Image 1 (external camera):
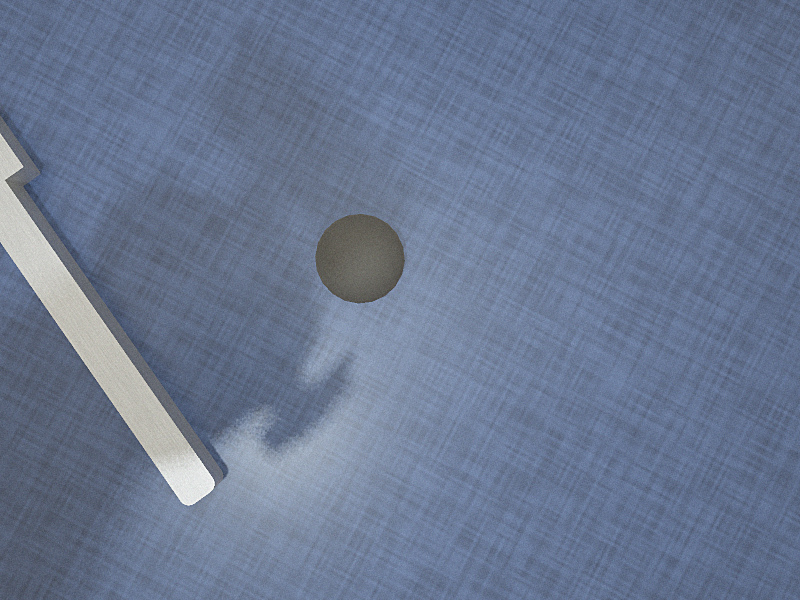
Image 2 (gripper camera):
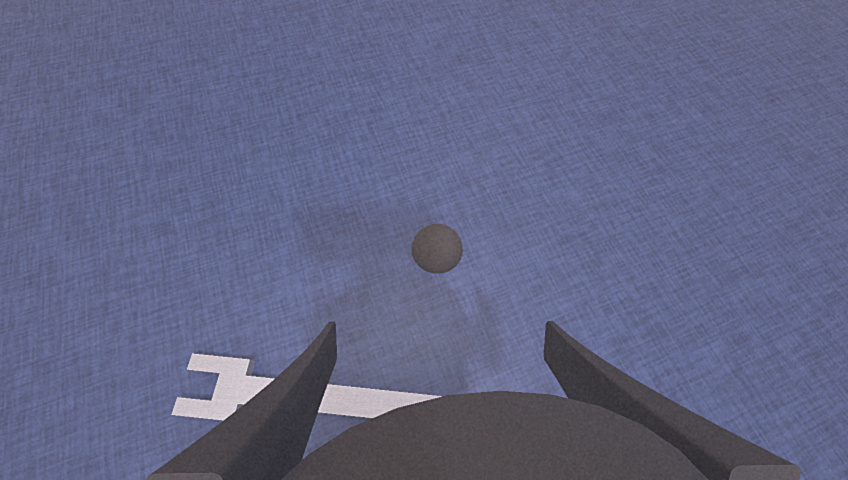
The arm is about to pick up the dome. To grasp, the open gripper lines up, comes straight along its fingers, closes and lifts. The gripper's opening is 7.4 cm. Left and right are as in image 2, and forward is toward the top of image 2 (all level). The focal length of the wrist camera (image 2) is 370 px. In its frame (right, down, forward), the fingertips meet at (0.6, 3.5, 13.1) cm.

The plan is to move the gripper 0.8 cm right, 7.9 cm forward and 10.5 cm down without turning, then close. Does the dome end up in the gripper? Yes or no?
No

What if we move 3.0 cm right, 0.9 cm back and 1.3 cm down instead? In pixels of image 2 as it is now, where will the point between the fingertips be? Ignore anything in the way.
(518, 369)

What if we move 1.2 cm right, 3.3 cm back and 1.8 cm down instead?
(471, 441)

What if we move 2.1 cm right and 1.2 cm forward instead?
(497, 307)

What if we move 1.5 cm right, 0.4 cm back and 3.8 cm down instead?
(469, 362)
